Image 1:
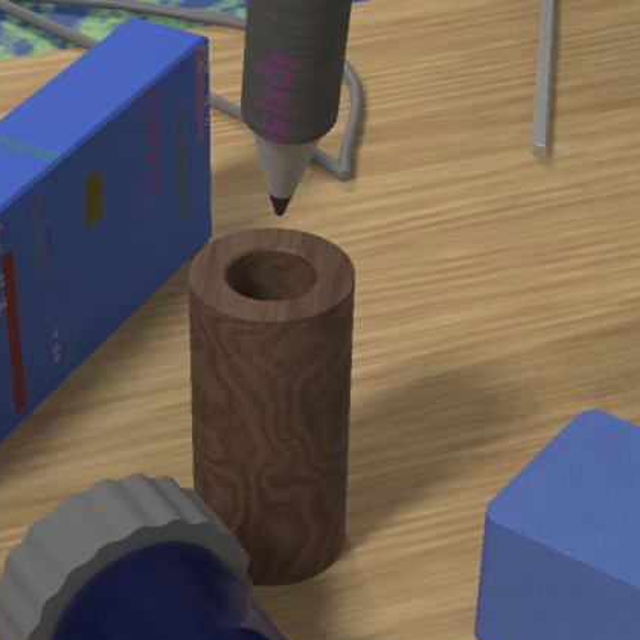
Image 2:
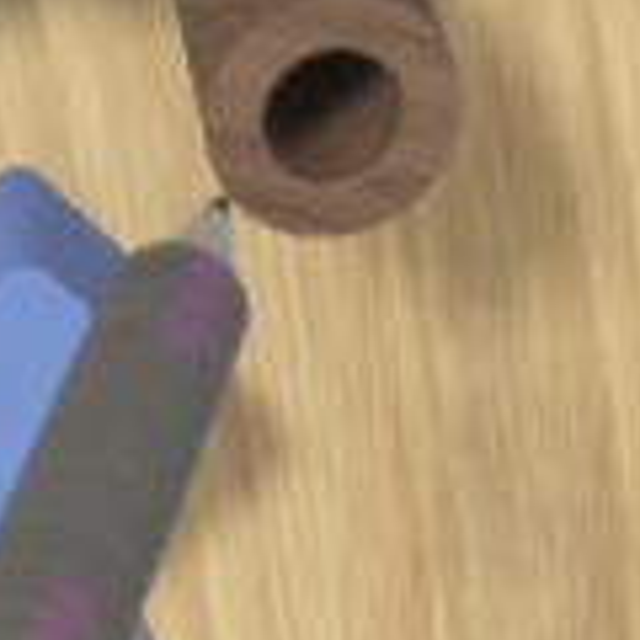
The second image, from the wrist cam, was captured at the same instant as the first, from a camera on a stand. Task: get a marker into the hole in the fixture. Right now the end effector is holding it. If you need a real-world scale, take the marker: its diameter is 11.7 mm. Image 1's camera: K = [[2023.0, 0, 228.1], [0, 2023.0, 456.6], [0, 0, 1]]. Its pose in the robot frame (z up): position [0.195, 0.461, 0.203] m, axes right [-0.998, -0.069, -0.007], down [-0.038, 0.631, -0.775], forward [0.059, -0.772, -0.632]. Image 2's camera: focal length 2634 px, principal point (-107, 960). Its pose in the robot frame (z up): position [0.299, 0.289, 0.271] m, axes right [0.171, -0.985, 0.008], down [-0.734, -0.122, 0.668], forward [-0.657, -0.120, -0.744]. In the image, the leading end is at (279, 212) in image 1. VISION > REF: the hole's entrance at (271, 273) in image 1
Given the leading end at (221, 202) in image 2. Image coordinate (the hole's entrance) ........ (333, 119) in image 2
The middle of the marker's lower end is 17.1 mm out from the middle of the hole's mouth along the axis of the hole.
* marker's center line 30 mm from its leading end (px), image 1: (295, 39)
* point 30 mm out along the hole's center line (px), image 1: (273, 77)
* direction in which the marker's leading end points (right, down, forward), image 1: [-0.04, 0.56, 0.82]
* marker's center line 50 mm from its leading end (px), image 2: (86, 525)
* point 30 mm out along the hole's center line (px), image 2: (382, 280)
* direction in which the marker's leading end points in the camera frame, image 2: [0.28, -0.66, 0.70]
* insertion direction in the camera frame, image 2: [-0.01, -0.67, 0.74]
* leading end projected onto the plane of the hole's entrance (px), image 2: (202, 114)
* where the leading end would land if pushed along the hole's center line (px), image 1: (278, 322)

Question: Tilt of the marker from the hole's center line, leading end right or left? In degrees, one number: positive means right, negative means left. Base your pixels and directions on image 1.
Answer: -3

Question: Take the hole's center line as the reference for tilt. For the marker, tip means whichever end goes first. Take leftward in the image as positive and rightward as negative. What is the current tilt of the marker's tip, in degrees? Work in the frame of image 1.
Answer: 3°

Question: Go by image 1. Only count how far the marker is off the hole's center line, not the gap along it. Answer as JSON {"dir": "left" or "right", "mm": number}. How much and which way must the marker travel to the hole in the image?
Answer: {"dir": "left", "mm": 0.9}

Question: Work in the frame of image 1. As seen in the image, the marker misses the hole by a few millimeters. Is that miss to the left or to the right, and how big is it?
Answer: To the right, 0.9 mm

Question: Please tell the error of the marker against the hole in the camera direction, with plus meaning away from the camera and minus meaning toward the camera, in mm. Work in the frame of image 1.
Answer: -11.7 mm

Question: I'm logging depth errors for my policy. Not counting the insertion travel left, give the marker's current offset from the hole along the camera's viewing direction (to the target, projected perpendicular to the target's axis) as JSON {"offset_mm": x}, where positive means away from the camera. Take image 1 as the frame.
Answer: {"offset_mm": -11.7}

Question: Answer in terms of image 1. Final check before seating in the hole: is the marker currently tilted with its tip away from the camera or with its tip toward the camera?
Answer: It is tilted with its tip 16° away from the camera.

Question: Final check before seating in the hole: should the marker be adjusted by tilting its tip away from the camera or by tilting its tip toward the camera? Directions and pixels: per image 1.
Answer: It should be adjusted by tilting its tip 16° toward the camera.
